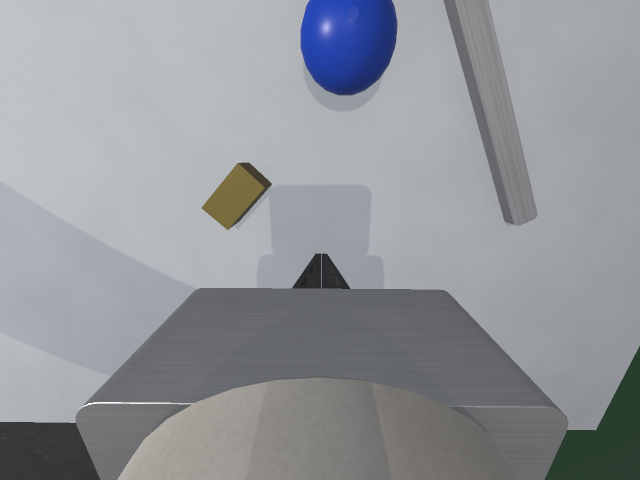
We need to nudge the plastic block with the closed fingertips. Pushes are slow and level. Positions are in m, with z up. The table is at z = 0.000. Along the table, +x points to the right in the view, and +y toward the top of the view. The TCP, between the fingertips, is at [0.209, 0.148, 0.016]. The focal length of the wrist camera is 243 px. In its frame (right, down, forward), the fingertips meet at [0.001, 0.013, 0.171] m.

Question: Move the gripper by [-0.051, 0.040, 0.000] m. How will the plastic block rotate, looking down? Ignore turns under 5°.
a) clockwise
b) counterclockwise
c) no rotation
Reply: c
